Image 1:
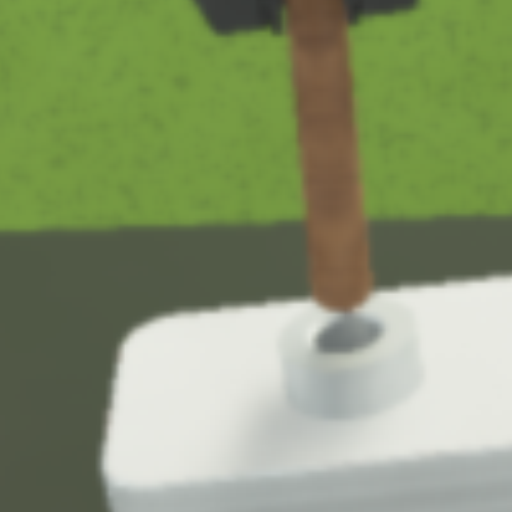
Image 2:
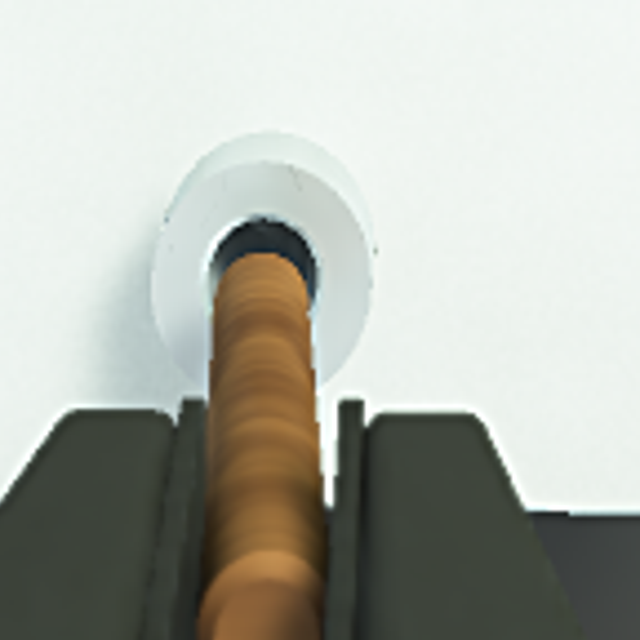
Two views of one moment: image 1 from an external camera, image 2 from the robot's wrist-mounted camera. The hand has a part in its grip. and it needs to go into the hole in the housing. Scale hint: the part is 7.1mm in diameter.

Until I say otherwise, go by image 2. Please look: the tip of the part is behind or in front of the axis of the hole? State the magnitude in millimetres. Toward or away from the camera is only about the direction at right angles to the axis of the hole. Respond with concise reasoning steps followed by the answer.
Image 2: leading end at (260, 302), hole at (261, 282)
Image 1: leading end at (342, 303), hole at (346, 332)
Let g be the gap along the axis, d the offset away from image 2's camera, and s the offset to the right in image 2
s ≈ 0.2 mm
In image 2 it looks 1.3 mm out along the axis: 0.34 g + 0.94 d = 1.3
In image 1 it looks 3.5 mm out along the axis: 0.86 g - 0.48 d - 0.16 s = 3.5
Solving: g = 4.1 mm, d = -0.1 mm
Final answer: In front, 0.1 mm
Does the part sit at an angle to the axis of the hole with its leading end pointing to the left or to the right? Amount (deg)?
Left, 4°
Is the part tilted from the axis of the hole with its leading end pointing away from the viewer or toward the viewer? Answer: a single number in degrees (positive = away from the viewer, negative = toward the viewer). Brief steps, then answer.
If it were straight, the part would be seen about 20° from end-on
It's seen about 16° from end-on
Its rear end leans 20 - 16 = 4° toward the viewer, so its leading end points away from the viewer
Final answer: 4
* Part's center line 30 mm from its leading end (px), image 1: (322, 74)
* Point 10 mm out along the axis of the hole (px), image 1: (333, 261)
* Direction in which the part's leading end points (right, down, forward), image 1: [0.06, 0.91, 0.41]
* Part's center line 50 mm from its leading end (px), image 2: (266, 611)
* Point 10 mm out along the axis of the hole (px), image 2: (251, 337)
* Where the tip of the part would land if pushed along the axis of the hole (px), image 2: (264, 281)
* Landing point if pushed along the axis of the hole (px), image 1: (348, 332)
